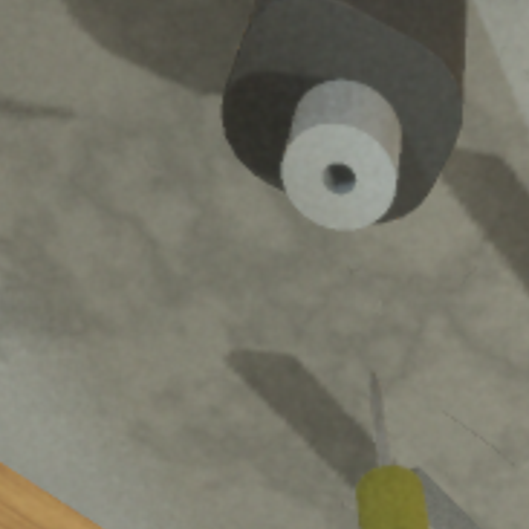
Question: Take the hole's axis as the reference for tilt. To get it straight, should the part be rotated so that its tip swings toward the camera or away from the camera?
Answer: Toward the camera
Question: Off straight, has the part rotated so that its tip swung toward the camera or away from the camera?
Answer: Away from the camera
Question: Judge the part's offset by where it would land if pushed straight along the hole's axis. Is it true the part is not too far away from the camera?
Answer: No
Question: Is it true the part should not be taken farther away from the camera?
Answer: Yes
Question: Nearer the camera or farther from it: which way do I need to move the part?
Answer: Nearer the camera.
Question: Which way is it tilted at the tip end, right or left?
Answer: left
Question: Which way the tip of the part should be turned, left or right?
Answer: It should be turned to the right.
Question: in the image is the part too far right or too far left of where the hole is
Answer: too far right
